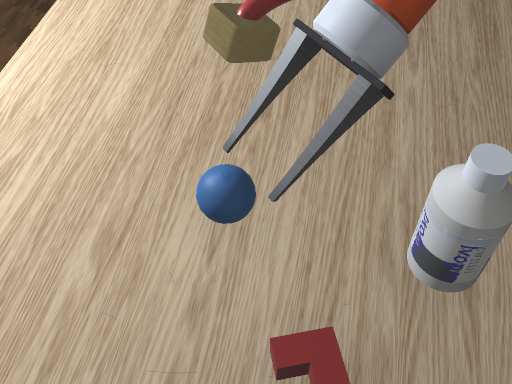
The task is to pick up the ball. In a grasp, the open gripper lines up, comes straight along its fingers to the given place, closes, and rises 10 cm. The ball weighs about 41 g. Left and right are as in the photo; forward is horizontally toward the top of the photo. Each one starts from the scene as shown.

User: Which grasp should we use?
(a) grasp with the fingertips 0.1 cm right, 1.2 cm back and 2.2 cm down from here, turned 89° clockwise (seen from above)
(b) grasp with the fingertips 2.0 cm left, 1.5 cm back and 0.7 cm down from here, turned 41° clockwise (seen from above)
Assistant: (b)

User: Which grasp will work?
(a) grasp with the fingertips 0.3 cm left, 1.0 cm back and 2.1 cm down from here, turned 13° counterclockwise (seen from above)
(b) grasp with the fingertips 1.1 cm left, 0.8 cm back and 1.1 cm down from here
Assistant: (b)

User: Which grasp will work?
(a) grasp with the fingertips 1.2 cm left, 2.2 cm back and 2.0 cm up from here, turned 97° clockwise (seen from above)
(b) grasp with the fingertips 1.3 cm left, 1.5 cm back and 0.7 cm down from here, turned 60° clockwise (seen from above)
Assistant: (b)

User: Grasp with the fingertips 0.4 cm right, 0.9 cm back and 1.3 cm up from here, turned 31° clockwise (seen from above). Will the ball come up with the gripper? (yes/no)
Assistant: no

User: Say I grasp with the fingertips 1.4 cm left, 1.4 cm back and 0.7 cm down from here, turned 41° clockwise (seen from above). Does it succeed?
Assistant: Yes

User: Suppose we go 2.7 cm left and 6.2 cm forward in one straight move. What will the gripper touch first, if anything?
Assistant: Nothing

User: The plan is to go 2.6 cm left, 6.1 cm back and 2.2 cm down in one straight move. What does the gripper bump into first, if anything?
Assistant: The ball

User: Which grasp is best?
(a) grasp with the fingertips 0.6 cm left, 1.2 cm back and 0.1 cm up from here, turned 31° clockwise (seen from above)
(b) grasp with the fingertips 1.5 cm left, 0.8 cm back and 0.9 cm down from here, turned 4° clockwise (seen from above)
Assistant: (b)
